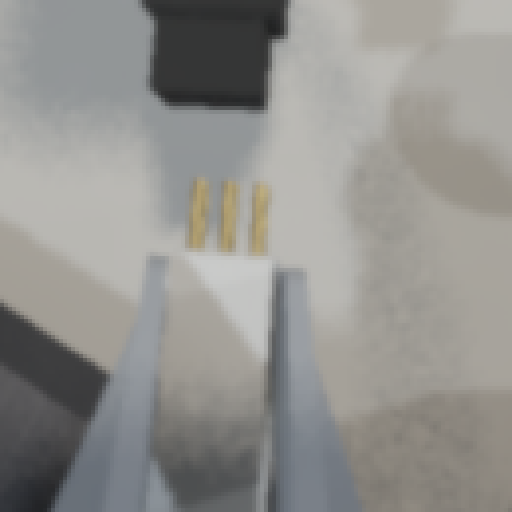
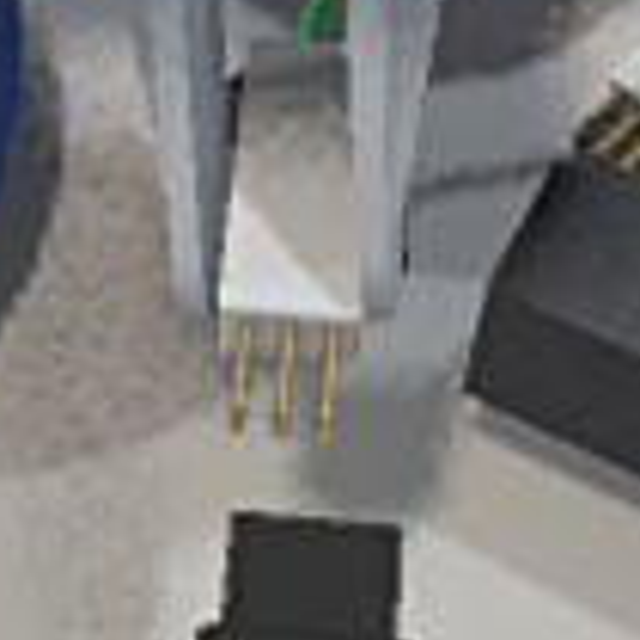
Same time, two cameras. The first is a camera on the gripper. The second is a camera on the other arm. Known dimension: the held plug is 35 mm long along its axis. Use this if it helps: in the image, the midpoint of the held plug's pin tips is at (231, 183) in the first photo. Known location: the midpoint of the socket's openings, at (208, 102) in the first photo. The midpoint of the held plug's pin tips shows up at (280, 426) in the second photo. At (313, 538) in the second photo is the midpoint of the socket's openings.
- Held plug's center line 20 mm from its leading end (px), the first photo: (217, 366)
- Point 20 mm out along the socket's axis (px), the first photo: (194, 277)
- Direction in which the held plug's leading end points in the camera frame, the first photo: [0.09, -0.96, 0.27]
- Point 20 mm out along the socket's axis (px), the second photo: (331, 307)
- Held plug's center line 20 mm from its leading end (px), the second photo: (299, 212)
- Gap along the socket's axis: 9 mm
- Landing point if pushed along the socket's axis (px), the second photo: (270, 536)
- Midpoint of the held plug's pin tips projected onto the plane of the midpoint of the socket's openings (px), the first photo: (237, 104)
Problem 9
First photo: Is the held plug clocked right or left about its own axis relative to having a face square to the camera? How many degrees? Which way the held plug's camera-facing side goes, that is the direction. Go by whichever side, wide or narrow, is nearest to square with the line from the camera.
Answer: Left, 9.0 degrees
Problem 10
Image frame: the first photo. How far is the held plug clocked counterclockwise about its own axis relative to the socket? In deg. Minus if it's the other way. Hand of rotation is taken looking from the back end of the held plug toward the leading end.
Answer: 0.0
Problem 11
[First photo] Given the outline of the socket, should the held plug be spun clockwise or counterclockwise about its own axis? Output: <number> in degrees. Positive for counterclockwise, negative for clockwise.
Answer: 0.0
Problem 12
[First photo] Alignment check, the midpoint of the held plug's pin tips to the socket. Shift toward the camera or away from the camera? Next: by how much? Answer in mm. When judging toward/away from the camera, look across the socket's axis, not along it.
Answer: 0 mm
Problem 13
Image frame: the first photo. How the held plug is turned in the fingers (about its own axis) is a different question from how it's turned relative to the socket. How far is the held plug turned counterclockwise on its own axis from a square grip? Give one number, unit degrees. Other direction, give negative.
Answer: 10.6
